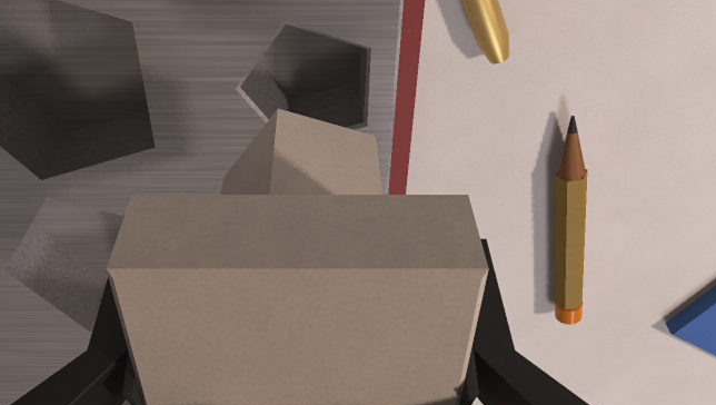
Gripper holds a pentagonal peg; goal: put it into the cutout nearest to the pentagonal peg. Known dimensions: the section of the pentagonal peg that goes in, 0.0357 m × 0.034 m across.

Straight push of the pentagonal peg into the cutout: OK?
Yes. It's lined up and straight, so slide it straight in.

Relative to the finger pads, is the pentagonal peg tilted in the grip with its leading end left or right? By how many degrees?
0.0°
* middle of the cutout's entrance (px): (309, 88)
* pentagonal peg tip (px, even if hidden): (306, 174)
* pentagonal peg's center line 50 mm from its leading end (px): (301, 343)
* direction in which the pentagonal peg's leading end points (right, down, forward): [0.00, -0.64, 0.77]
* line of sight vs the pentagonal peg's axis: 35.5°
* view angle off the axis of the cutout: 28.3°
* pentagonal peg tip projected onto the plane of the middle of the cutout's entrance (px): (308, 88)
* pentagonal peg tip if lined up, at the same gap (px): (307, 175)
